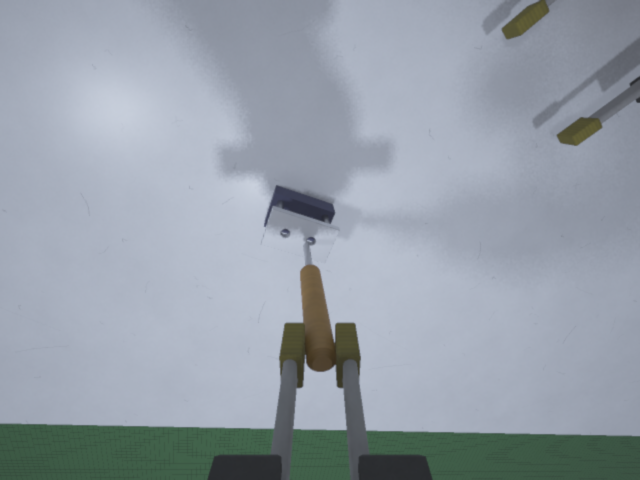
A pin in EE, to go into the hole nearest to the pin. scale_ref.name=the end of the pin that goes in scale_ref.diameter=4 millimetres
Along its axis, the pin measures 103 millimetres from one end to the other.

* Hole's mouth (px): (311, 241)
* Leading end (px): (305, 242)
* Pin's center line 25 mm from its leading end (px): (308, 259)
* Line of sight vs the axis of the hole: 28 degrees
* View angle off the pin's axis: 23 degrees
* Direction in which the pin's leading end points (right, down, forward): [-0.09, -0.38, 0.92]
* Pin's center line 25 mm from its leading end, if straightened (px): (307, 263)
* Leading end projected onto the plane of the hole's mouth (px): (305, 241)
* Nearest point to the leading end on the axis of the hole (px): (311, 242)
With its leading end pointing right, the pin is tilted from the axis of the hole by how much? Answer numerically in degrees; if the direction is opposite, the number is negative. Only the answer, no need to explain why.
-2
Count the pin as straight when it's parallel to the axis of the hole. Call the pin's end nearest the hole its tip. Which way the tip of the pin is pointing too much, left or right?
It points too much to the left.
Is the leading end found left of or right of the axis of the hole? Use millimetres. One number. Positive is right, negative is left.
-3
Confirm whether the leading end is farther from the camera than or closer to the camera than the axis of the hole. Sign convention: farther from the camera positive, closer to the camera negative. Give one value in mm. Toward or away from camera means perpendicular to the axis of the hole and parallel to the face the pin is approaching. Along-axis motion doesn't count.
0
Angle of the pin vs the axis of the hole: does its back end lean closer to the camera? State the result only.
Yes
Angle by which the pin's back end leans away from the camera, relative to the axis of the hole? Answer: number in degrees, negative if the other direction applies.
-5
